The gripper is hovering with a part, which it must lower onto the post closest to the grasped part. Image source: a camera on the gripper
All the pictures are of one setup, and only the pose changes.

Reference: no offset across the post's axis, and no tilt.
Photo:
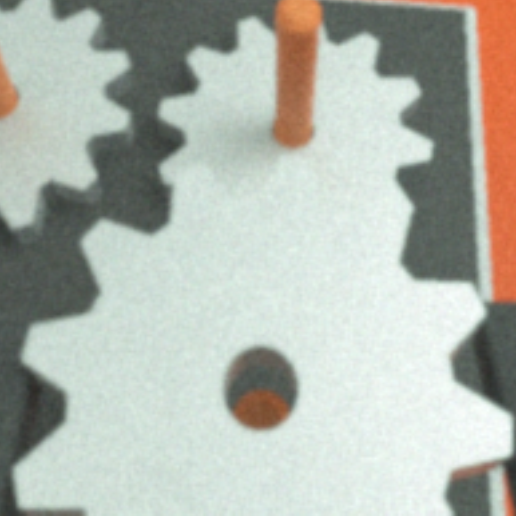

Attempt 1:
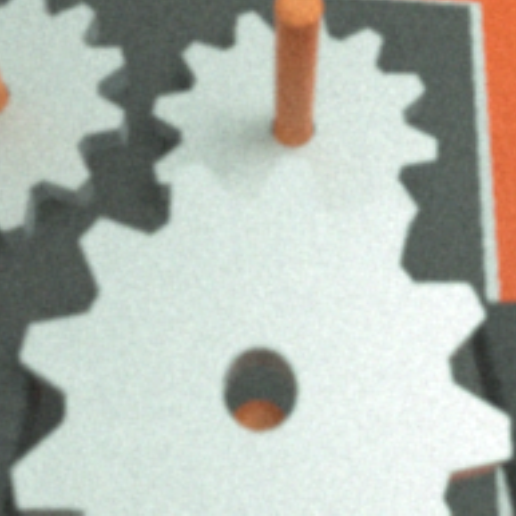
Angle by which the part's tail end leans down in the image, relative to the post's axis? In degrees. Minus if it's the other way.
0.6
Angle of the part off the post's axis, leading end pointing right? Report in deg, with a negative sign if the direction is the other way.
-1.3
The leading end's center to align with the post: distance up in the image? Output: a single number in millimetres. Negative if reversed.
-2.6
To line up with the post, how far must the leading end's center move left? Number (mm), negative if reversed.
0.0
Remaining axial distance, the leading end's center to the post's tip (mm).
Unclear from nearly end-on: probably 0 to 8 mm. A side view would settle it.

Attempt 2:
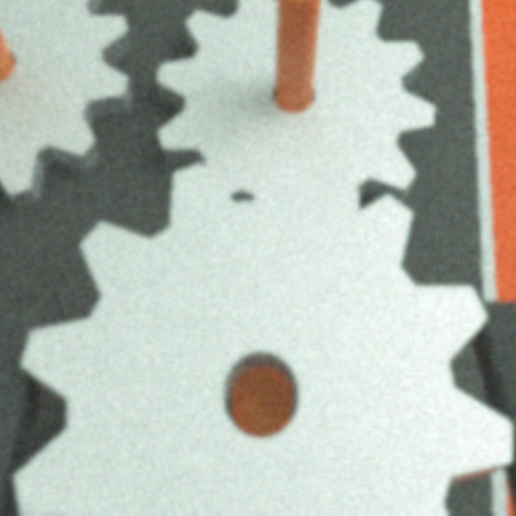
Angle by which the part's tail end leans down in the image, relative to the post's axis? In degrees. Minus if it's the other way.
0.0
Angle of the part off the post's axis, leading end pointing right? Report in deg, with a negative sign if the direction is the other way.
0.0
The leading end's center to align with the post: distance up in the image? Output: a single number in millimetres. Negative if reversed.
1.7
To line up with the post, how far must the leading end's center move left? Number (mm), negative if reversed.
-0.1
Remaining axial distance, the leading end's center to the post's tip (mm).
Unclear from nearly end-on: probably 0 to 10 mm. A side view would settle it.

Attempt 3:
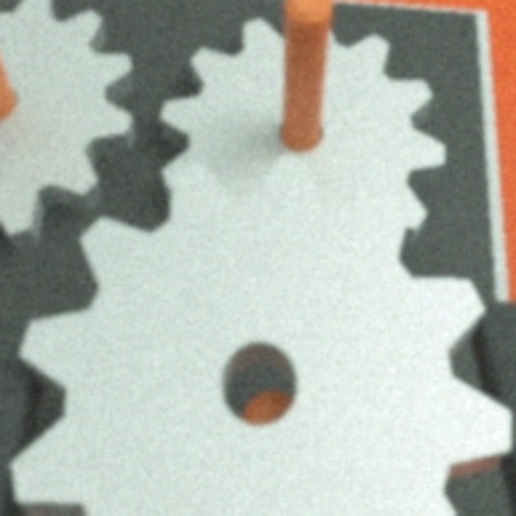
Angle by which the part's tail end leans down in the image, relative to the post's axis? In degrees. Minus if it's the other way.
0.0
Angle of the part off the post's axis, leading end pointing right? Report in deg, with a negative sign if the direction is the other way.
0.0
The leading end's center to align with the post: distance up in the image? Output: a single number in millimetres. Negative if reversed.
-2.0
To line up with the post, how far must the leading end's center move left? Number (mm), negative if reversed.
-1.5
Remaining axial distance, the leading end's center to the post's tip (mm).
Unclear from nearly end-on: probably 0 to 7 mm. A side view would settle it.
